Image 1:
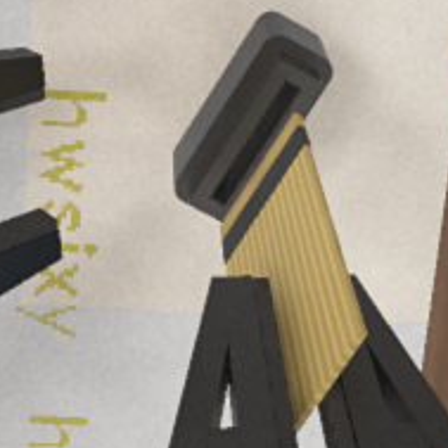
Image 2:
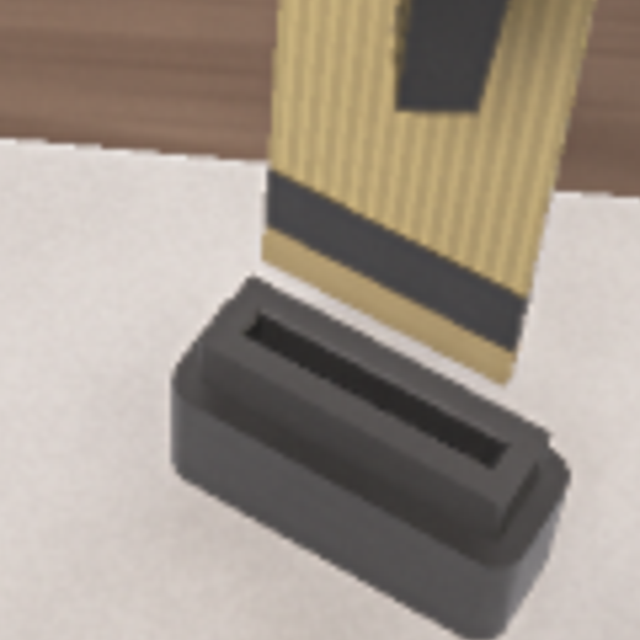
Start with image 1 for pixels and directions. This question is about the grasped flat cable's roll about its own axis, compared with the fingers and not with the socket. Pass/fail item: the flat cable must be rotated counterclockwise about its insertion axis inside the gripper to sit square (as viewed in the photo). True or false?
True
